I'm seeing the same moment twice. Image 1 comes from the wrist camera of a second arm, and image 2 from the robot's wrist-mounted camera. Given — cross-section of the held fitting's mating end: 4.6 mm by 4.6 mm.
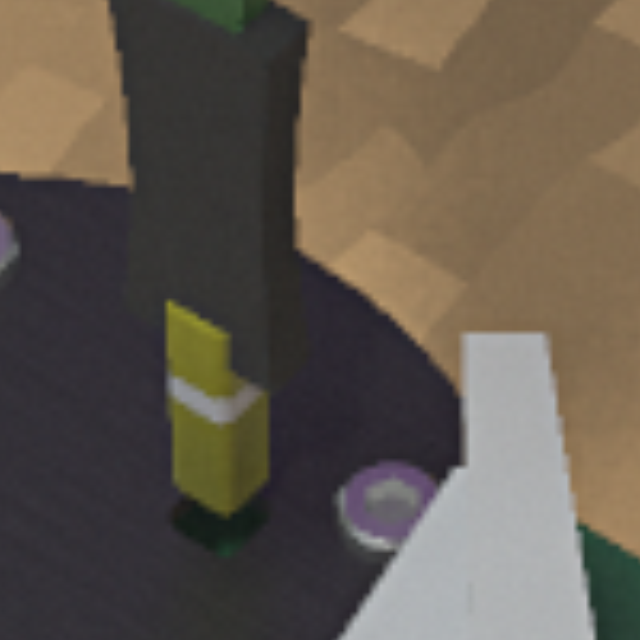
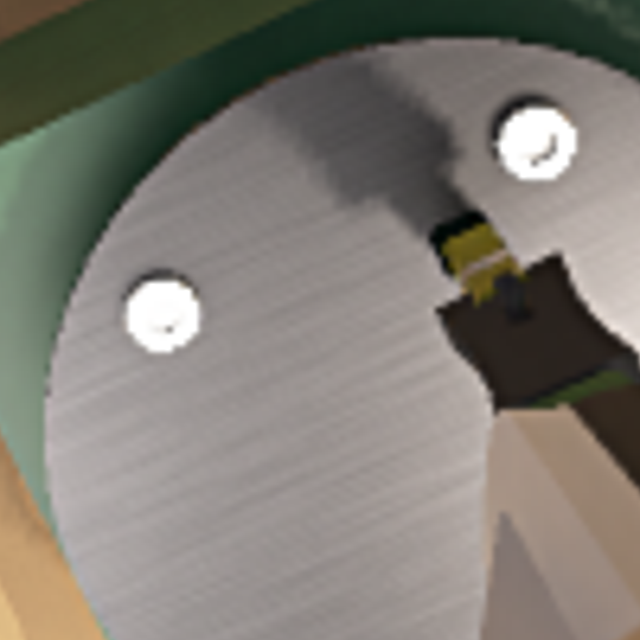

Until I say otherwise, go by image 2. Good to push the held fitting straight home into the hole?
Yes. It's lined up and straight, so slide it straight in.

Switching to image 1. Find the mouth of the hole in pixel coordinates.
x=220, y=514

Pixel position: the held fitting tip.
x=222, y=478

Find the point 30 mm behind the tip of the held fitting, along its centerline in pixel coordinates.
x=210, y=135

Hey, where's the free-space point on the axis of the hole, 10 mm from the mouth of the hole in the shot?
x=217, y=412

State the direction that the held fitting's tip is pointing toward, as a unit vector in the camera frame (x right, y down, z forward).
[-0.02, 0.60, 0.80]

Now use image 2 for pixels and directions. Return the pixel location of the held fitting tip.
x=475, y=255

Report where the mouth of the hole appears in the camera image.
x=465, y=244

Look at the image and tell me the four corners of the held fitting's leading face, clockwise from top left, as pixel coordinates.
x=440, y=243, x=490, y=219, x=511, y=267, x=461, y=290

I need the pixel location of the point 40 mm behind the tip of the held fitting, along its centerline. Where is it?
x=573, y=401

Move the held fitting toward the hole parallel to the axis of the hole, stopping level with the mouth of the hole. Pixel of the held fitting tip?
x=468, y=243

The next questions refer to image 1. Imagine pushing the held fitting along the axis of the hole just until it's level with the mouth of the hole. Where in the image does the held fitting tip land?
x=223, y=516

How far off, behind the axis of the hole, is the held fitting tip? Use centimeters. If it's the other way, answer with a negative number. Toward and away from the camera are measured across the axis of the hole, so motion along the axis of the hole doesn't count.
-0.02
